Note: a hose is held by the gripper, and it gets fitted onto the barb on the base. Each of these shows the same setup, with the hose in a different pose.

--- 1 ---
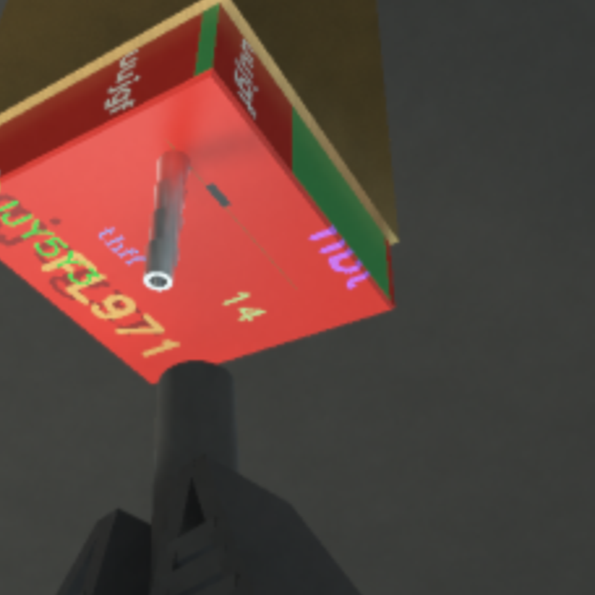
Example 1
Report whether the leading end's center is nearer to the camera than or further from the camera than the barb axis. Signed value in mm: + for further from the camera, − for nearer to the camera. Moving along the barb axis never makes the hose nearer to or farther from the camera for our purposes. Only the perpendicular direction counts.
-7.9

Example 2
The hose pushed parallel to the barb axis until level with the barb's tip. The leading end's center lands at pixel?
(208, 249)

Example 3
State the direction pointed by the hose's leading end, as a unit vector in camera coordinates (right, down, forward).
[0.00, -0.69, 0.73]

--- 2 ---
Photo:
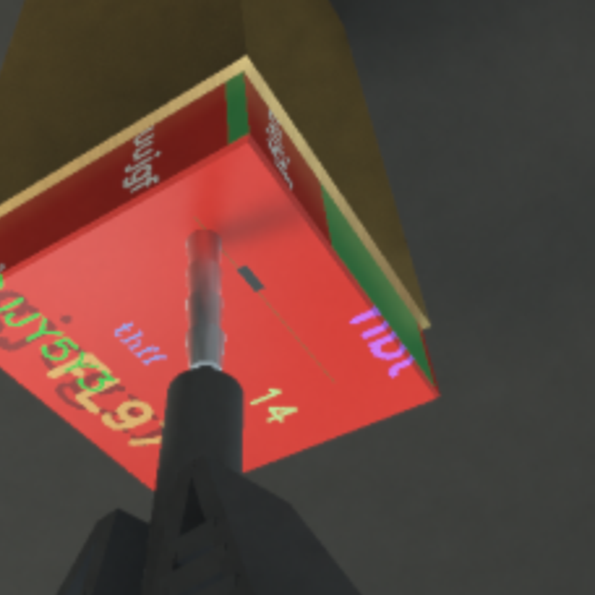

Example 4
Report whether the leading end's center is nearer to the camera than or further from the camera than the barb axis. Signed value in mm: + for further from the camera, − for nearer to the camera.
0.0

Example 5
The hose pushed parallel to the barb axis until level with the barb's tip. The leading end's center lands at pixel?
(205, 372)

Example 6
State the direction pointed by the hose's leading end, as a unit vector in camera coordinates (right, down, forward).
[0.07, -0.63, 0.78]

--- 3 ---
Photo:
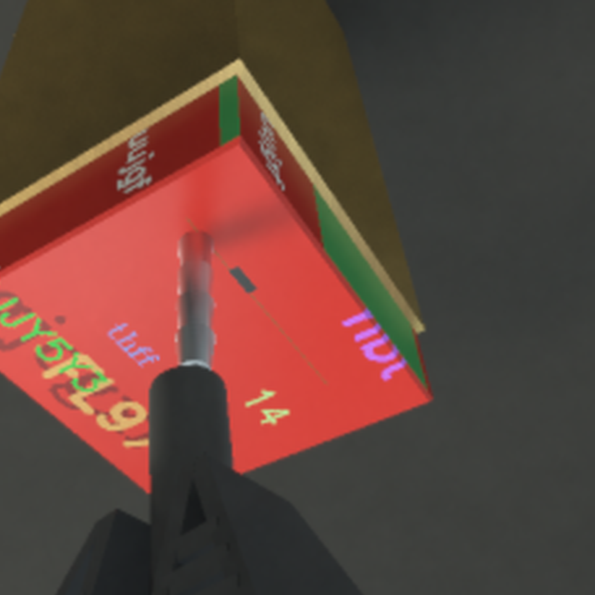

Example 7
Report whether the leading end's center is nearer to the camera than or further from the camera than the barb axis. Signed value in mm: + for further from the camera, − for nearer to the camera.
-0.9

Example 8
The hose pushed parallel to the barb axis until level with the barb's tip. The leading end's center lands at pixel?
(188, 366)

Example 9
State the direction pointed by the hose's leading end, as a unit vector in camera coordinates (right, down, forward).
[-0.04, -0.66, 0.75]

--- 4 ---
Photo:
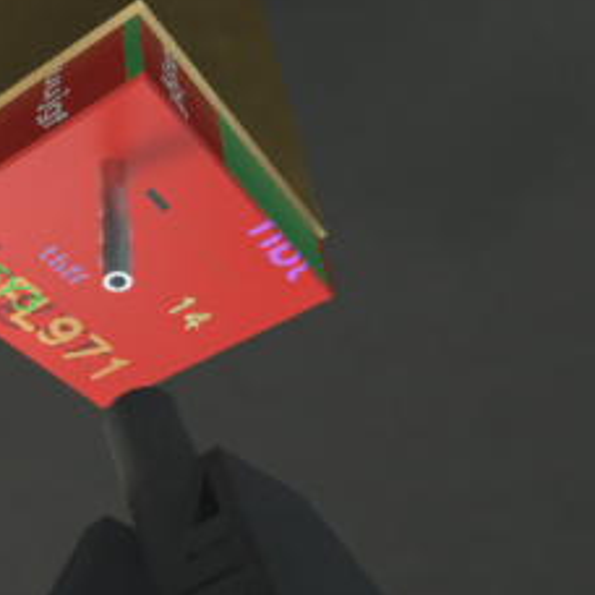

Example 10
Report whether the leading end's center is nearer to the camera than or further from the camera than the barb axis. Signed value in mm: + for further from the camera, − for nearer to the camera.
-2.2

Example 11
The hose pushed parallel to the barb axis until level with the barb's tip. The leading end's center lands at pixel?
(131, 270)

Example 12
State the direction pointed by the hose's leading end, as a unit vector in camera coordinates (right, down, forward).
[-0.29, -0.54, 0.79]

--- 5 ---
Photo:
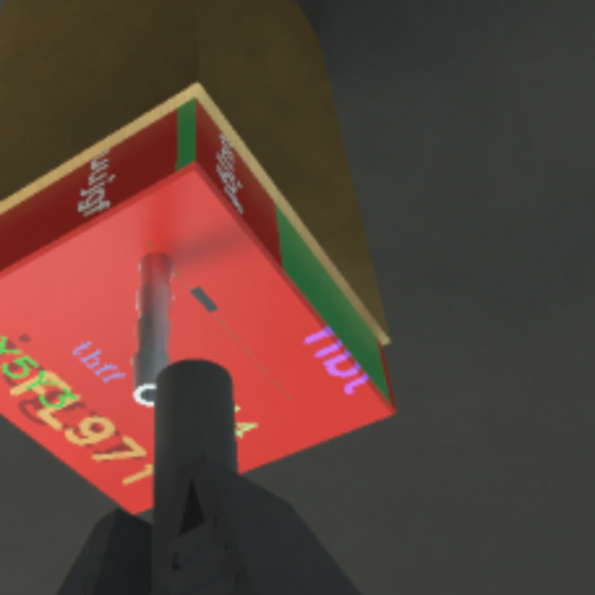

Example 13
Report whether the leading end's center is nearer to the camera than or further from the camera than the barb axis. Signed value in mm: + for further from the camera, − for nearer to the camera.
-5.8

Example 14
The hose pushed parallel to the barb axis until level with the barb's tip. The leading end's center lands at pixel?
(193, 364)

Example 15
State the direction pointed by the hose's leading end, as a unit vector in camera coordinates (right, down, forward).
[-0.02, -0.70, 0.71]
